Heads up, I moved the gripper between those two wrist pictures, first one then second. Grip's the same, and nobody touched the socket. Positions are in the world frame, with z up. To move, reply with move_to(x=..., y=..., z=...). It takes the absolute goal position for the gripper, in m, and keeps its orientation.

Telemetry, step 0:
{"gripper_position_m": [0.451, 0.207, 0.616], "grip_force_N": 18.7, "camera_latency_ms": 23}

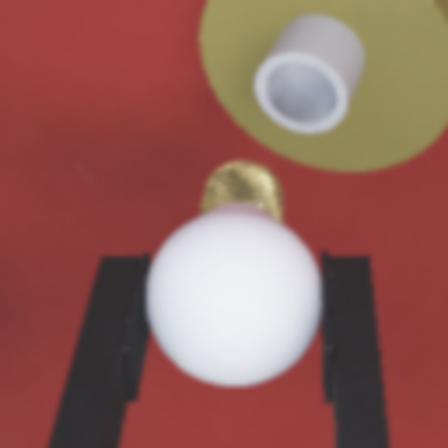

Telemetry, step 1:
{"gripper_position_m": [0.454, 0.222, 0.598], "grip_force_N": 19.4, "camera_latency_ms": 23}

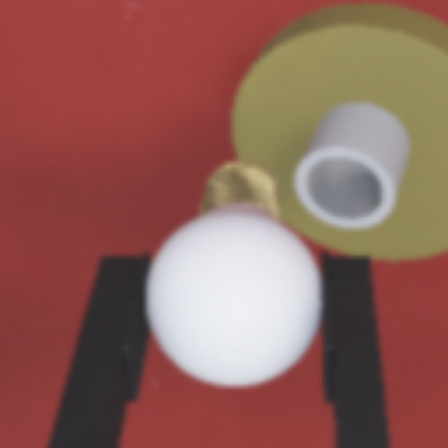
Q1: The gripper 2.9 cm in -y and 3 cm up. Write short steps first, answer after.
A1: Now at [0.454, 0.222, 0.598]
Move by [0.000, -0.029, 0.030]
x: 0.454 + 0.000 = 0.454
y: 0.222 - 0.029 = 0.193
z: 0.598 + 0.030 = 0.628
=> move_to(x=0.454, y=0.193, z=0.628)
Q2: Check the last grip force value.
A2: 19.4 N
